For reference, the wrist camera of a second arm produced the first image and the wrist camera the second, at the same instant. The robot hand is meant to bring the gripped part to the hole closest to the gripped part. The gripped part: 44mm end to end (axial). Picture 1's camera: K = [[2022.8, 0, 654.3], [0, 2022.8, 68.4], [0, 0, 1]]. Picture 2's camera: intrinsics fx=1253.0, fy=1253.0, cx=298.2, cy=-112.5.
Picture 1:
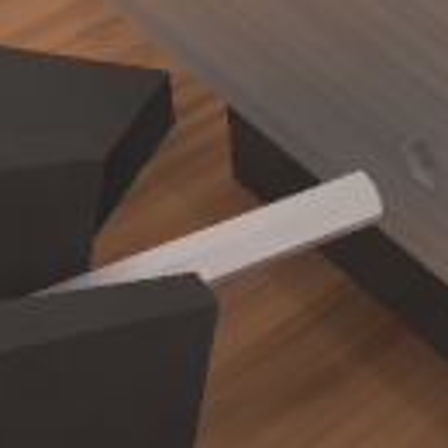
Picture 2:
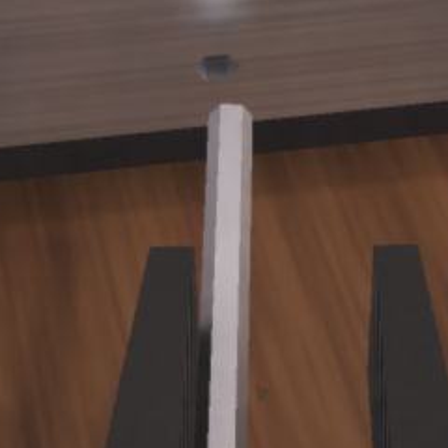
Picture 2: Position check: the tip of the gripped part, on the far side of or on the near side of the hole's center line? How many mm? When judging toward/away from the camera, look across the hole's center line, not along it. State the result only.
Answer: 0.4 mm to the far side
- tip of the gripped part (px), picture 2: (230, 112)
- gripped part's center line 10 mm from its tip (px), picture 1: (266, 235)
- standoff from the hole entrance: 6.1 mm
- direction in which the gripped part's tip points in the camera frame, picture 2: [-0.01, -0.74, 0.67]
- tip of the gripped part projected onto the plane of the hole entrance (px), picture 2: (225, 68)
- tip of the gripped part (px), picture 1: (371, 195)
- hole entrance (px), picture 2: (216, 67)
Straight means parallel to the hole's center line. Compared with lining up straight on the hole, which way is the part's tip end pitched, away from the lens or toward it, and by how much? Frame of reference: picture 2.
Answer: Toward the lens, 2°
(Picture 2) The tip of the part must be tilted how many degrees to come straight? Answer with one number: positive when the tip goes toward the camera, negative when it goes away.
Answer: -2°
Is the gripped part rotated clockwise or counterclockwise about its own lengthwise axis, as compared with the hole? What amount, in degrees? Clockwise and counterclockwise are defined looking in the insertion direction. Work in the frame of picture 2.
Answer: 4° clockwise
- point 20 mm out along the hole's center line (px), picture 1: (226, 248)
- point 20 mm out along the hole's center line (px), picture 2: (232, 223)
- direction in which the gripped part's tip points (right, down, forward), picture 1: [0.82, -0.31, 0.49]
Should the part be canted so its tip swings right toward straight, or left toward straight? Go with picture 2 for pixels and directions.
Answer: Left
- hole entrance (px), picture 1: (420, 161)
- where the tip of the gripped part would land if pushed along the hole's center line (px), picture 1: (427, 169)
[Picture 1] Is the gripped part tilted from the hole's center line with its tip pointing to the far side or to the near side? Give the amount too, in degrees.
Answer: 6° to the near side
